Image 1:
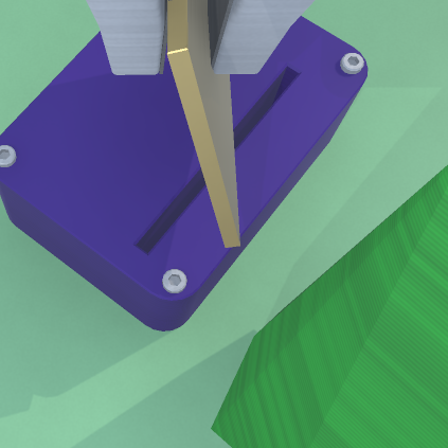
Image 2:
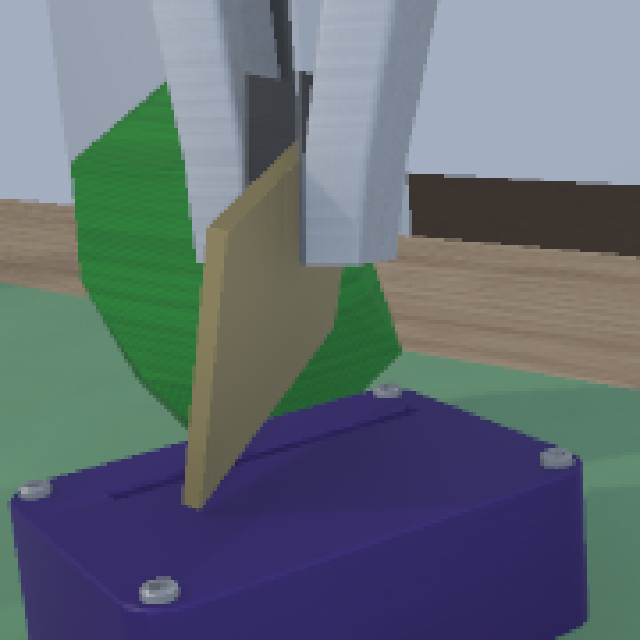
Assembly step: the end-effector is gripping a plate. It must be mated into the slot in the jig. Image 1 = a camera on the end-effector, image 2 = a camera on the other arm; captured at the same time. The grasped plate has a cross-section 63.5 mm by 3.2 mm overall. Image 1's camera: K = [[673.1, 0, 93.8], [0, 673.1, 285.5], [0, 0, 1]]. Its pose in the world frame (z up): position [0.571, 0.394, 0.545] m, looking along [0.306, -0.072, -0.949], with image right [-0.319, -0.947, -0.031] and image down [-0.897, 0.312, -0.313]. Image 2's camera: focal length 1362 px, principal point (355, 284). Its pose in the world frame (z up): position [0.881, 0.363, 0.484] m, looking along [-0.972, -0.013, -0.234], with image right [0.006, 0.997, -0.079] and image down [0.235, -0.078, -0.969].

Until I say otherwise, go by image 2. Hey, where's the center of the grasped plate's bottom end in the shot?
(265, 407)

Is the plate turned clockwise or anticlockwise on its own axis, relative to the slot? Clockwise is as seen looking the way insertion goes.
anticlockwise

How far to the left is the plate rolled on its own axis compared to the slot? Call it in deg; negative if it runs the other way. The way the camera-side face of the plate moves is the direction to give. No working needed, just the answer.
-38

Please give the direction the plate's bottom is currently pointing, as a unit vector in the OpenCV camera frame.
[-0.13, 0.85, 0.52]

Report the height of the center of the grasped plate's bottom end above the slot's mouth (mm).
8.4 mm

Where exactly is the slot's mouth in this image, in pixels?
(270, 450)

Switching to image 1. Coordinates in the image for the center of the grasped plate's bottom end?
(226, 136)

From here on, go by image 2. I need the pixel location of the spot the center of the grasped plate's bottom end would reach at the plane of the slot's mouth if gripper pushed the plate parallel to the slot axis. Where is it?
(269, 450)

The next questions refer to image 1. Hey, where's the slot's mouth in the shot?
(221, 154)

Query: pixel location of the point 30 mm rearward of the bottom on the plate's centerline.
(202, 34)

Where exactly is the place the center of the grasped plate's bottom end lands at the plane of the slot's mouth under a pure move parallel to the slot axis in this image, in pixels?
(221, 154)

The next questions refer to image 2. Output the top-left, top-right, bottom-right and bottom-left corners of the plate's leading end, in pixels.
(319, 323), (333, 327), (199, 511), (182, 504)

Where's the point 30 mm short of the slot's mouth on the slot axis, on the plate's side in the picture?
(255, 294)

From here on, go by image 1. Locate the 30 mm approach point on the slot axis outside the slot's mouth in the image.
(242, 81)

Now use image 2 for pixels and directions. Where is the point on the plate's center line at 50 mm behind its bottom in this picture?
(295, 167)

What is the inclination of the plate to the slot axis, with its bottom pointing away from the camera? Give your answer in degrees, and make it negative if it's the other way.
+19

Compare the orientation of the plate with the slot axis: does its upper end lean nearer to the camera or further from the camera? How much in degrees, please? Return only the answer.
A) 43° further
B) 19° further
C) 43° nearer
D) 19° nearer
D

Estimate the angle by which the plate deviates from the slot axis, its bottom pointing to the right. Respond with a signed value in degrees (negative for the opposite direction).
-10
